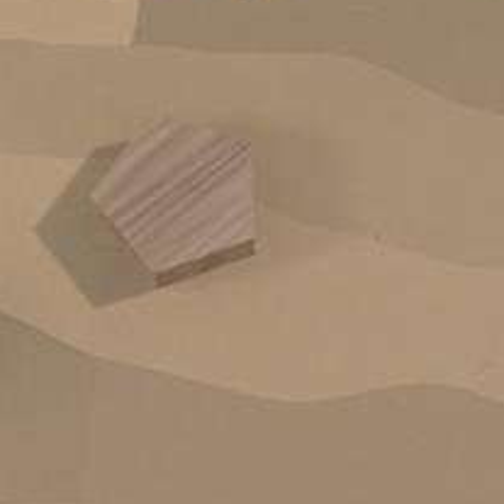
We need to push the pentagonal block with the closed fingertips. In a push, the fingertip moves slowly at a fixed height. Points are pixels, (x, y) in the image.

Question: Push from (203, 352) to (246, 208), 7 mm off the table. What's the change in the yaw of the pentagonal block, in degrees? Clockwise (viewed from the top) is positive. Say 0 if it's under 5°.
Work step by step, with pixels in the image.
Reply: In the image, it goes mostly up.
The center of mass is at (181, 200).
The push's line passes right of the center of mass.
Pushing up, right of the center of mass, turns it counterclockwise.
Answer: -37
